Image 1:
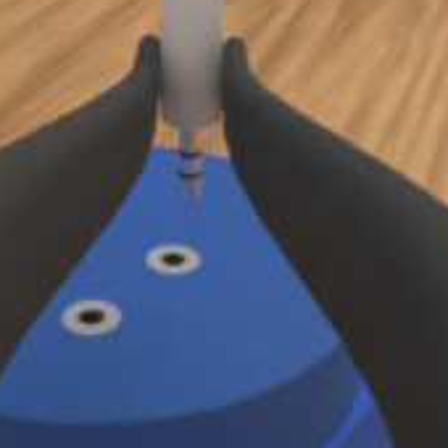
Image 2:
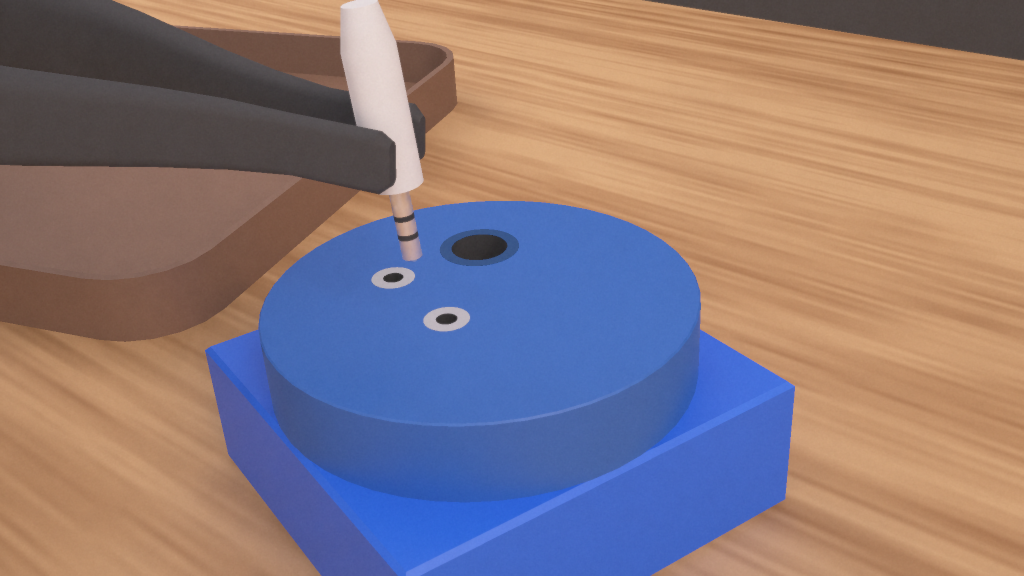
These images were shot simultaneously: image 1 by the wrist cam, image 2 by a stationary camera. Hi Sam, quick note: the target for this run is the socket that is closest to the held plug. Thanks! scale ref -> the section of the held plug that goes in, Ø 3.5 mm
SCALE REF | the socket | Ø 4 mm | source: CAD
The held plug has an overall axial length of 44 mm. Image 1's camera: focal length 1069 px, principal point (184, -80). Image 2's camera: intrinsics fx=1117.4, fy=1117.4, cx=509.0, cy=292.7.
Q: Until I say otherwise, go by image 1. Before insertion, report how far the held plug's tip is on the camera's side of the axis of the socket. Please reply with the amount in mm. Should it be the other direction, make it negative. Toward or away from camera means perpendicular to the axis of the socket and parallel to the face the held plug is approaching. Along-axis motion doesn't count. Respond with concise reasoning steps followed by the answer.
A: Image 1: tip at (189, 197), socket at (173, 259)
Image 2: tip at (413, 258), socket at (446, 319)
Let g be the gap along the axis, d the offset away from image 1's camera, and s the offset to the right in image 1
s ≈ 2.3 mm
In image 1 it looks 9.0 mm out along the axis: 0.86 g + 0.5 d = 9.0
In image 2 it looks -4.8 mm across the axis (right is positive): 0.9 d - 0.44 s = -4.8
Solving: g = 12.9 mm, d = -4.2 mm
Answer: 4.2
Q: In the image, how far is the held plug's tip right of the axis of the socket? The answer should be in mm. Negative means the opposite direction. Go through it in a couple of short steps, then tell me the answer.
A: Tip at (189, 197), socket at (173, 259)
Gap along the axis ≈ 12.8 mm
Pushed straight in, it lands at (187, 274)
Its miss has a component of 14.7 px right
Scale that way ≈ 6.42 px/mm
Offset = 14.7 / 6.42 = 2.3 mm
Answer: 2.3
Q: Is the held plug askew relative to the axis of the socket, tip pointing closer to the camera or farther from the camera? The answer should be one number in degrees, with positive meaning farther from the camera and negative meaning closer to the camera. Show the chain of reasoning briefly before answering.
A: If it were straight, the held plug would be seen about 63° from end-on
It's seen about 57° from end-on
Its tail end leans 63 - 57 = 6° closer to the camera, so its tip points farther from the camera
Answer: 6
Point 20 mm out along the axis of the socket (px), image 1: (175, 141)
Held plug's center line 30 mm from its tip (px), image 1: (192, 15)
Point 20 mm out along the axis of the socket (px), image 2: (437, 218)
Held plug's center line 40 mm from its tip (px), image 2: (364, 31)
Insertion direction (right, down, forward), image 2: [0.05, 0.87, 0.50]
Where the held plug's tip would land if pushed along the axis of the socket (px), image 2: (419, 322)
